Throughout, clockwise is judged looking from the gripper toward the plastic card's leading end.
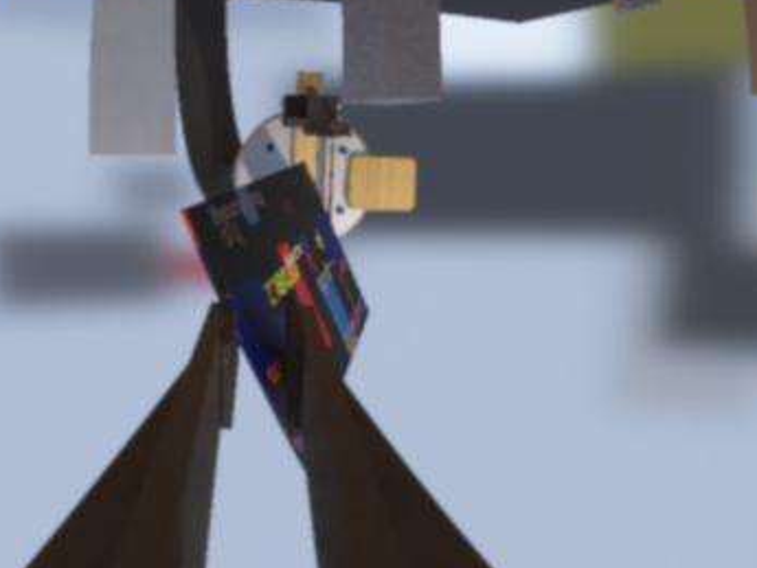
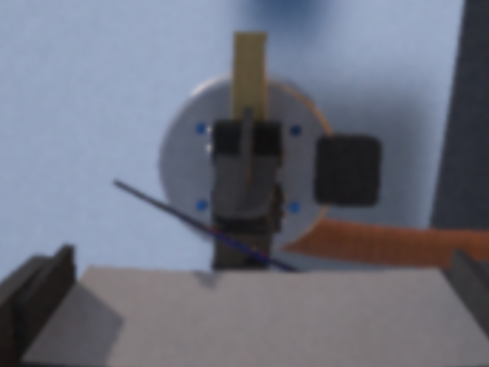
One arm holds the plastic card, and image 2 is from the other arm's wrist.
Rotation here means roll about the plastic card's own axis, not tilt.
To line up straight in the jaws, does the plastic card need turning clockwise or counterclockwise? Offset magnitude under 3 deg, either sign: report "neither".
Clockwise
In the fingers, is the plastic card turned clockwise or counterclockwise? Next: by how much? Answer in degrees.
26 deg counterclockwise
